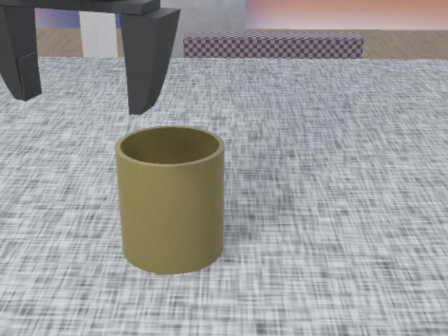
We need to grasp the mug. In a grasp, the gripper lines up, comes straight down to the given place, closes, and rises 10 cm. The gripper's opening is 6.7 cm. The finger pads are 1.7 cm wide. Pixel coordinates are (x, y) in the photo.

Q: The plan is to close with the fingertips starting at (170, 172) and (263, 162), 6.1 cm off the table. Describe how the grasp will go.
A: It's held firmly, and lifts cleanly.
